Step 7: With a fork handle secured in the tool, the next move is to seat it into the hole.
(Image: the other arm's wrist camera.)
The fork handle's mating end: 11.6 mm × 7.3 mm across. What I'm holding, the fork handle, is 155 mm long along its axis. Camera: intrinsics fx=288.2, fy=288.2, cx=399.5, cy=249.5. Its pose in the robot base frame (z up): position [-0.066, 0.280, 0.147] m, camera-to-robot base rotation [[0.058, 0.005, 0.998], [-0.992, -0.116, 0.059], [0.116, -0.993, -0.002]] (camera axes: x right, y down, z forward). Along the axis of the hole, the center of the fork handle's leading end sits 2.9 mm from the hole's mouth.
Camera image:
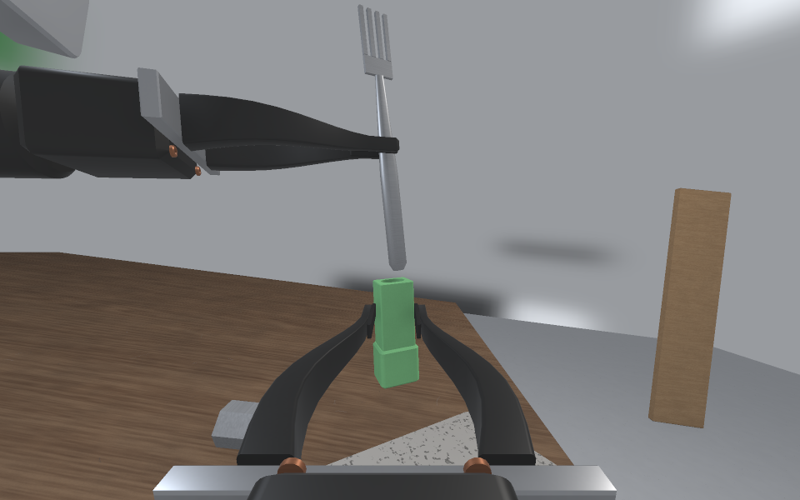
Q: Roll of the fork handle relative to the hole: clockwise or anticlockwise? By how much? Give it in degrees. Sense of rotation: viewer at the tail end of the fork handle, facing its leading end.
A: anticlockwise, 13°
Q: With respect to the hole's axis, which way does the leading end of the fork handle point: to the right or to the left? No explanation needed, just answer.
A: right
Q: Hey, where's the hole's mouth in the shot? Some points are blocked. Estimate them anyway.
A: [392, 280]
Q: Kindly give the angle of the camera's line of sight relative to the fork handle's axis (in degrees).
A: 83°
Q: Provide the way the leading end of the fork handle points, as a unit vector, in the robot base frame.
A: [0.07, -0.21, -0.98]
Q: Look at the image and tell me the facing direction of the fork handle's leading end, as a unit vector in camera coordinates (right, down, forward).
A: [0.10, 0.99, 0.06]
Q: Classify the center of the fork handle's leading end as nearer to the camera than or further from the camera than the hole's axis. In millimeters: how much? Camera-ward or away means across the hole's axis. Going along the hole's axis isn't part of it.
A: Unclear from this view: probably between 13 mm further and 26 mm further. I'd look again from closer, or from another side.
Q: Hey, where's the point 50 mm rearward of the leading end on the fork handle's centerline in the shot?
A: [390, 189]
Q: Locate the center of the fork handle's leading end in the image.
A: [398, 270]
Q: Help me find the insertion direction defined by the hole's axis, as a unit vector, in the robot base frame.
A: [0.09, -0.15, -0.99]
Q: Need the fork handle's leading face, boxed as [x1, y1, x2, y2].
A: [393, 269, 403, 270]
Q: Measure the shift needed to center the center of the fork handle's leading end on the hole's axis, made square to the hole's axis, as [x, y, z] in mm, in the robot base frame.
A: [-18.8, 2.0, -2.0]
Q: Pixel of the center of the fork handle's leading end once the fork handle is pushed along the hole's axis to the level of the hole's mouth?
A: [398, 274]
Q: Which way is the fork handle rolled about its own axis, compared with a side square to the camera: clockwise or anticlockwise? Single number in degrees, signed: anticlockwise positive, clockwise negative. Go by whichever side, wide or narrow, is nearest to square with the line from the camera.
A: 32
